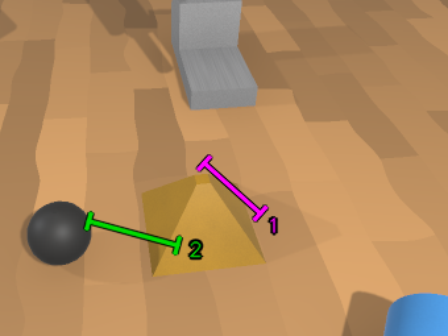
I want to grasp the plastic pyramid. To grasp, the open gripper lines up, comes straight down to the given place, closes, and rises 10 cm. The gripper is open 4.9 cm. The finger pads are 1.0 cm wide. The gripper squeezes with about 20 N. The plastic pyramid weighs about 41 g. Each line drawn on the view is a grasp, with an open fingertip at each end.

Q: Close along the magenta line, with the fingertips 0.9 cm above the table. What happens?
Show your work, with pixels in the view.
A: Open fingertips: (204, 163) and (260, 213)
Way in: clear.
The fingers overlap it by 0.7 cm from their tips.
They meet a corner or a slope.
That's too steep for friction to hold.
Answer: It slips out of the fingers as they lift.
